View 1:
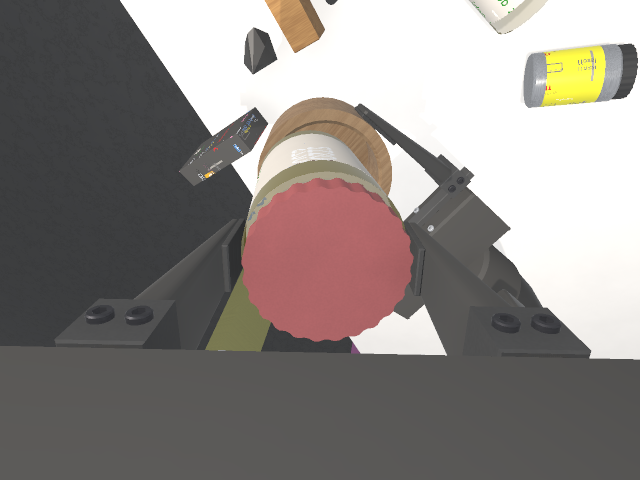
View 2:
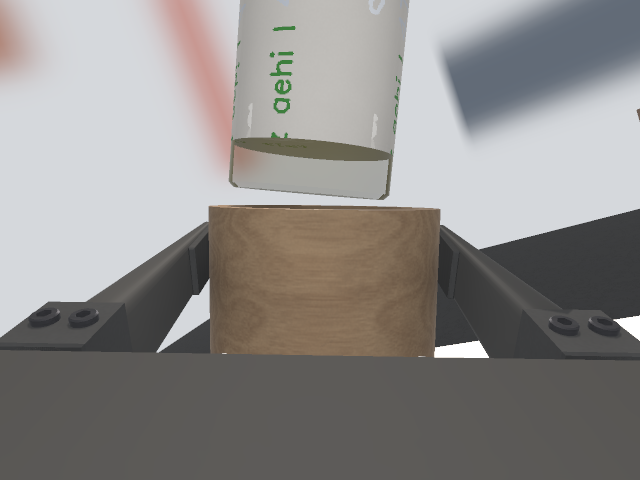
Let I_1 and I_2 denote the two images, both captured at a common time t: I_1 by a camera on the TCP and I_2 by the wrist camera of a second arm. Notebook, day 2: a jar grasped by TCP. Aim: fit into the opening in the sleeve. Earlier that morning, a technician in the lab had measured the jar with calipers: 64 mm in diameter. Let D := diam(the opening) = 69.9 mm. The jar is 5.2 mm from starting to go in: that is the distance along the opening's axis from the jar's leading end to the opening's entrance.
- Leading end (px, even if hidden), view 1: (310, 181)
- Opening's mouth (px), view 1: (324, 179)
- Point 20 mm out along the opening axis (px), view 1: (326, 188)
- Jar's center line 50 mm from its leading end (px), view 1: (315, 205)
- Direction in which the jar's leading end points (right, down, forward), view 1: [-0.07, -0.38, 0.92]
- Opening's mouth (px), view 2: (324, 206)
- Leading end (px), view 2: (308, 193)
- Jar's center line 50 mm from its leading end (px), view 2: (319, 65)
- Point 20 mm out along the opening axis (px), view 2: (324, 154)
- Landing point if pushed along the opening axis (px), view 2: (308, 206)
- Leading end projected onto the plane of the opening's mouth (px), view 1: (310, 179)
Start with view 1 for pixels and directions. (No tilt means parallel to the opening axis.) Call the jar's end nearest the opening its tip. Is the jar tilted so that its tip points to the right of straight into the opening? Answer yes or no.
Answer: no
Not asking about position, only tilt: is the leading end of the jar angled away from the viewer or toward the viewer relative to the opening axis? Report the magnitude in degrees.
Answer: Away, 3°
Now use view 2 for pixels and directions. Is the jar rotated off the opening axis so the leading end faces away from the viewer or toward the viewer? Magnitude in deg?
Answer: 0°
